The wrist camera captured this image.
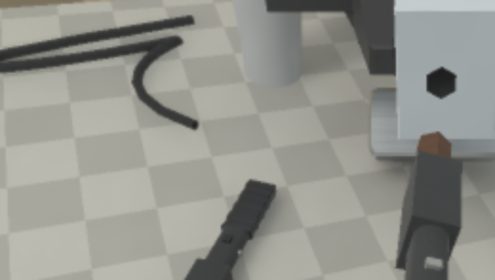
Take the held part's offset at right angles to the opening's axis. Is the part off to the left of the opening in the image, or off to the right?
It's off to the left.
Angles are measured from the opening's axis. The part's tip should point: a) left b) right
a
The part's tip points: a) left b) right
b
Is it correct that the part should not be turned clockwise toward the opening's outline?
Yes
